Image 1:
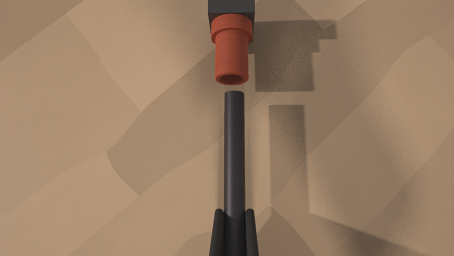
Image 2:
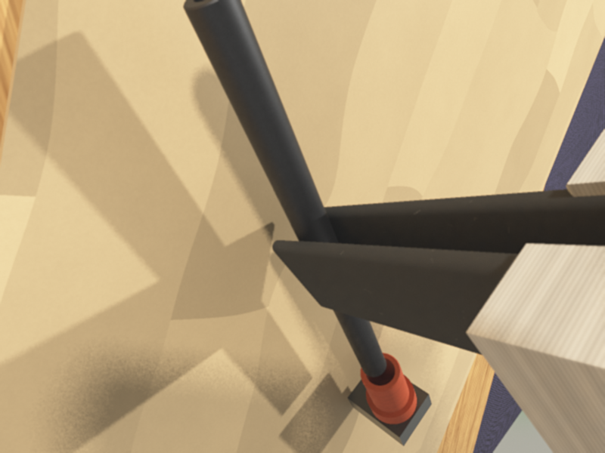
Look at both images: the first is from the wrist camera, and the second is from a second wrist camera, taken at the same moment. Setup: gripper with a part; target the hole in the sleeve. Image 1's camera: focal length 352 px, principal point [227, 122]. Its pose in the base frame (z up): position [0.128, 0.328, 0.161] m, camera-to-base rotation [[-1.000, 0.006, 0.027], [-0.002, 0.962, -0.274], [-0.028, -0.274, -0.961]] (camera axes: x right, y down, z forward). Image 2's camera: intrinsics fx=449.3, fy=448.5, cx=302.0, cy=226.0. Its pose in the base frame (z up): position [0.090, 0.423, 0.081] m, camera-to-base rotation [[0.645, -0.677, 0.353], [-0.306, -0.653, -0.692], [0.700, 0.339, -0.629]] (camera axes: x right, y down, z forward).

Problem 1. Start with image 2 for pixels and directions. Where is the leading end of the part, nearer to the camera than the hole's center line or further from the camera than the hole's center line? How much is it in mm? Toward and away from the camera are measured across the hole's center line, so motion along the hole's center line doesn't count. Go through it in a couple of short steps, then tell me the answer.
Image 2: leading end at [373, 364], hole at [380, 371]
Image 1: leading end at [234, 93], hole at [231, 79]
Let g be the gap along the axis, d the offset away from image 2's camera, and s the offset to the right in image 2
s ≈ -1.2 mm
In image 2 it looks 2.7 mm out along the axis: 0.44 g + 0.9 d + 0.01 s = 2.7
In image 1 it looks 6.3 mm out along the axis: 0.92 g + 0.33 d - 0.2 s = 6.3
Solving: g = 6.7 mm, d = -0.3 mm
So: 0.3 mm nearer

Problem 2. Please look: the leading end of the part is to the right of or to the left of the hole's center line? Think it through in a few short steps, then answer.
Leading end at [373, 364], hole at [380, 371]
Gap along the axis ≈ 6.7 mm
Pushed straight in, it lands at [377, 373]
Its miss has a component of 3.2 px to the left
Scale that way ≈ 2.76 px/mm
Offset = 3.2 / 2.76 = 1.2 mm
So: left
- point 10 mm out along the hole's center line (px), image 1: [231, 100]
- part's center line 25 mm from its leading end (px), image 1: [234, 150]
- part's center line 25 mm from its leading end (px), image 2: [358, 329]
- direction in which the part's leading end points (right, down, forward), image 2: [0.31, 0.66, 0.69]
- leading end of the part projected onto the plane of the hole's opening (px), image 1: [234, 79]
